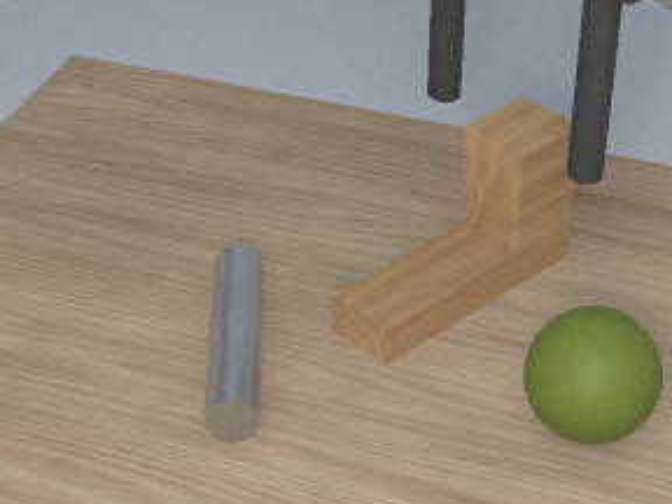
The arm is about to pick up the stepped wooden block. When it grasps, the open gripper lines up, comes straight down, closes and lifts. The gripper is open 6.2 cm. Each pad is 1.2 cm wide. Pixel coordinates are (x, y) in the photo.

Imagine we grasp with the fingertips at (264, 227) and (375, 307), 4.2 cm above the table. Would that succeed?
No
